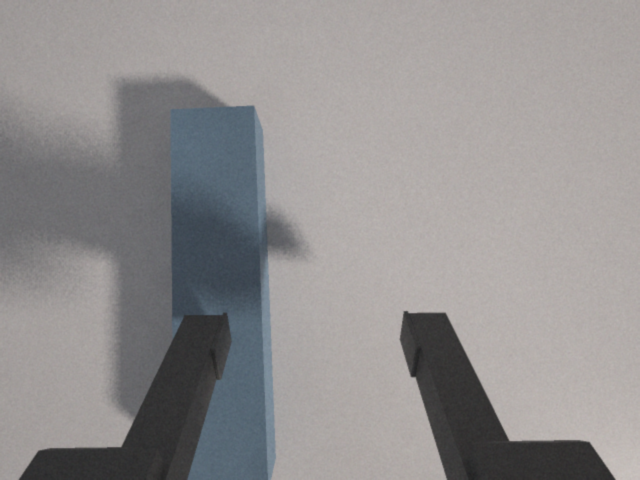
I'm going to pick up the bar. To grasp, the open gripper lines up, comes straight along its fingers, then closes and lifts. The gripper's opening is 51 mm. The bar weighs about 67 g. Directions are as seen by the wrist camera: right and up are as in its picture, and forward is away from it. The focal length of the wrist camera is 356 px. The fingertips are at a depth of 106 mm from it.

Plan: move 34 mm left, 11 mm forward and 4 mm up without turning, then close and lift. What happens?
It's held firmly, and lifts cleanly.

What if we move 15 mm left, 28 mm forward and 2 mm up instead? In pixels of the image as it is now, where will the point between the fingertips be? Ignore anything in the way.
(277, 303)

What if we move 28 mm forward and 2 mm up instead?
(316, 301)
